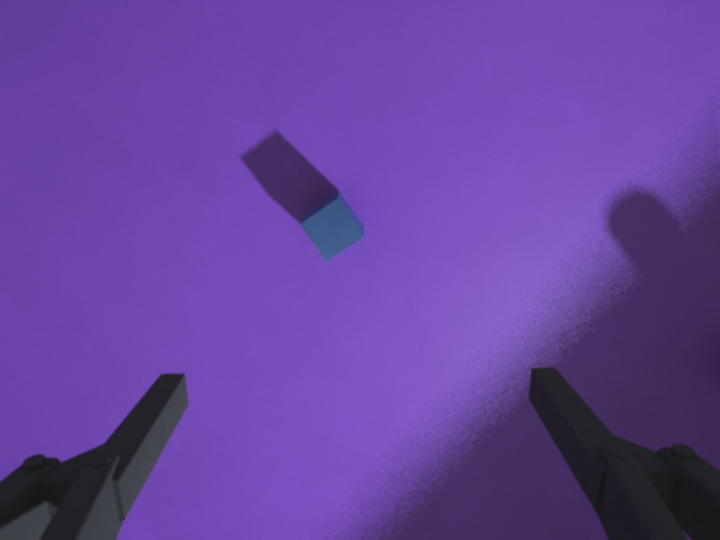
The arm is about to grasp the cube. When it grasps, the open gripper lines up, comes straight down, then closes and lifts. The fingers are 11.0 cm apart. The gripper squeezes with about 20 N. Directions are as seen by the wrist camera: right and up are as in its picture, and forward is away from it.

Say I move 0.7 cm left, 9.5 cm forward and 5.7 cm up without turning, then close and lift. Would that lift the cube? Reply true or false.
true

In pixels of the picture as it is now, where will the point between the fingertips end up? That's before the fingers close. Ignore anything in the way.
(345, 230)

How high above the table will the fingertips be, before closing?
1.0 cm
